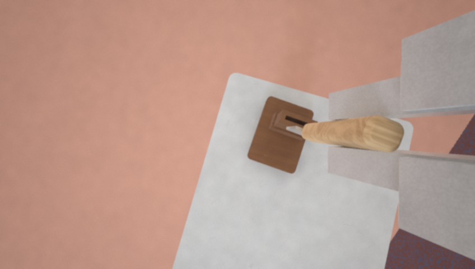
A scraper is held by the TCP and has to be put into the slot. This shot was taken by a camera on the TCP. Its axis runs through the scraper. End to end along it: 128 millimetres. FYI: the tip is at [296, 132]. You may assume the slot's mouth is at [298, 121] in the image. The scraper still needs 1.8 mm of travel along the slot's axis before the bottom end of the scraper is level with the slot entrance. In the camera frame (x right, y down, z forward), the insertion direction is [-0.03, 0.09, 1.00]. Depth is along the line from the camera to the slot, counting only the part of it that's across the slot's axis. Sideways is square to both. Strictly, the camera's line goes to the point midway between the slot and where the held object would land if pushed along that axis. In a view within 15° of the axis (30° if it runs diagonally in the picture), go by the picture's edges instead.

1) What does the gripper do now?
Tilt the scraper's rear end 5 degrees up in the image and 4 degrees away from the camera, pivoting on its tip. Shift the scraper 8.5 mm up in the image and 6.5 mm away from the camera. Then guide it straight in.
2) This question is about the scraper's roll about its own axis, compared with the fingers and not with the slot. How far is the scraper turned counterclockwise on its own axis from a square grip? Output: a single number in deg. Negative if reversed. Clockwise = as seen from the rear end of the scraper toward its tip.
-20
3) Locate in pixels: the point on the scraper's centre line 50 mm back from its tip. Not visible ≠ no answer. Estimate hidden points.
[314, 133]
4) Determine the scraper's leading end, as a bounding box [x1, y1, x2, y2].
[288, 129, 304, 136]
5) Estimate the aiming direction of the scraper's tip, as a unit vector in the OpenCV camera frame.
[0.01, -0.01, 1.00]
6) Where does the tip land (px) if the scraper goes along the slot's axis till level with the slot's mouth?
[296, 133]
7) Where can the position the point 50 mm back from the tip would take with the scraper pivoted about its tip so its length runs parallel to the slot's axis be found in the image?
[316, 125]
